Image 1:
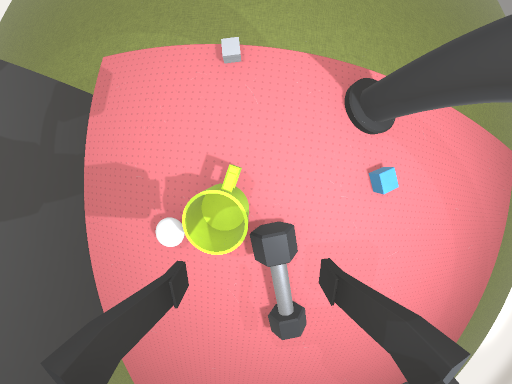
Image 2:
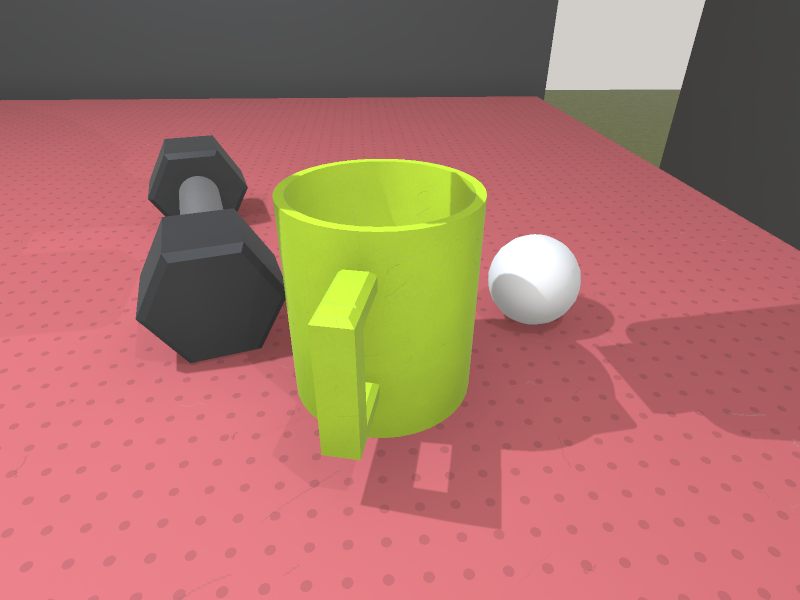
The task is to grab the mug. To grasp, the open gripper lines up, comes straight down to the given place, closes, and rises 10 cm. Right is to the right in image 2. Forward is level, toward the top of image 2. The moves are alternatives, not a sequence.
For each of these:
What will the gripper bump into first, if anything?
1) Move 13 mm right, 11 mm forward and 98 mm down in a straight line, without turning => The mug
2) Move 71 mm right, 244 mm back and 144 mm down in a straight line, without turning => Nothing
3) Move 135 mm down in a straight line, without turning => The mug
